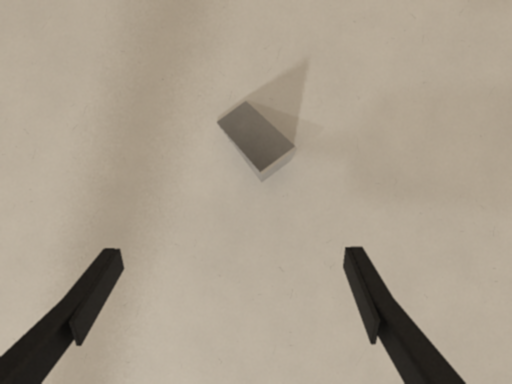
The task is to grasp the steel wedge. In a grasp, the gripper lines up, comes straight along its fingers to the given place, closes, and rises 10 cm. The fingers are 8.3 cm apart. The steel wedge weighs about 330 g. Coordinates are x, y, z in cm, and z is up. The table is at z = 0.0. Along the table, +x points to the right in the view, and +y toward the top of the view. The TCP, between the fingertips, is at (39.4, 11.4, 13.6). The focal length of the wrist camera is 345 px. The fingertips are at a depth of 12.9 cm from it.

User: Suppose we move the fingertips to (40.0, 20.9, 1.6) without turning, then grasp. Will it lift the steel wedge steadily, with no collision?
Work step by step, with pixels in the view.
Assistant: Open fingertips: (198, 112) and (309, 111)
Their height above the table: 1.6 cm
Way in: clear.
The fingers overlap it by 1.2 cm from their tips.
They meet a corner or a slope.
That's too steep for friction to hold.
Answer: No.
